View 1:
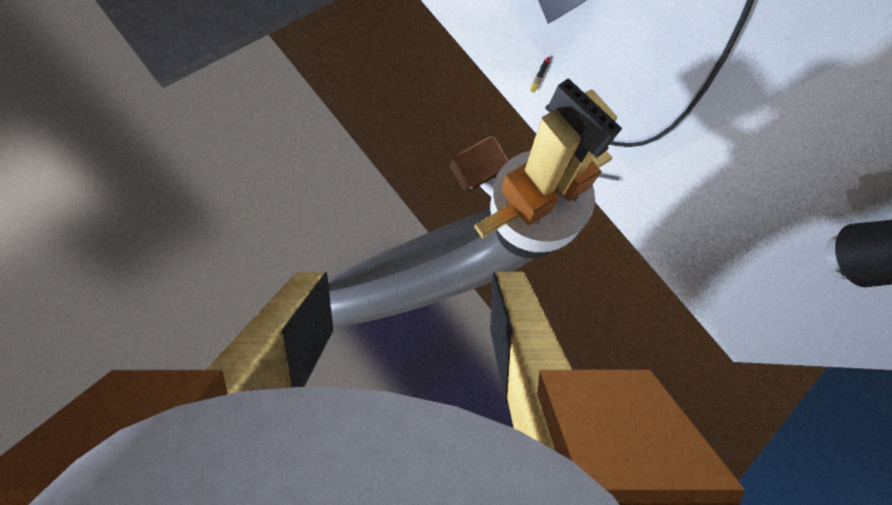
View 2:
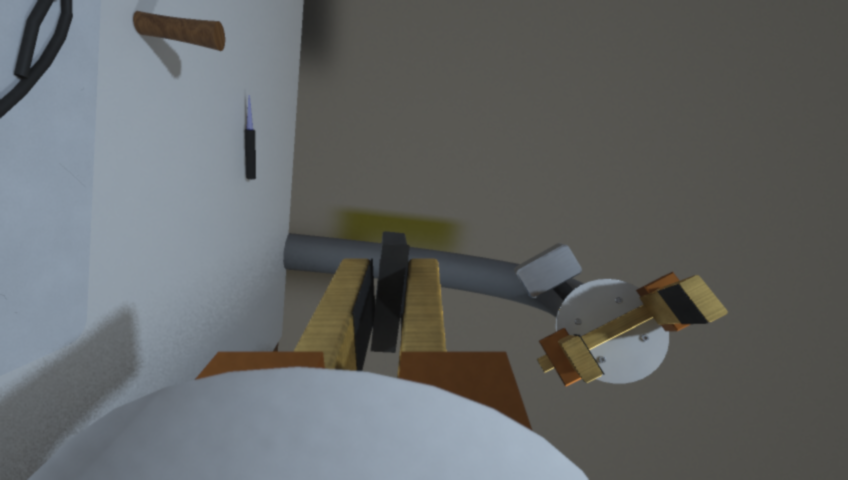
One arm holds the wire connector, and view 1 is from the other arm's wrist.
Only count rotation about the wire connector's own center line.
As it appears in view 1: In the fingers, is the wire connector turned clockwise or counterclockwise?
counterclockwise

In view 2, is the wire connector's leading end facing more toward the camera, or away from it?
away
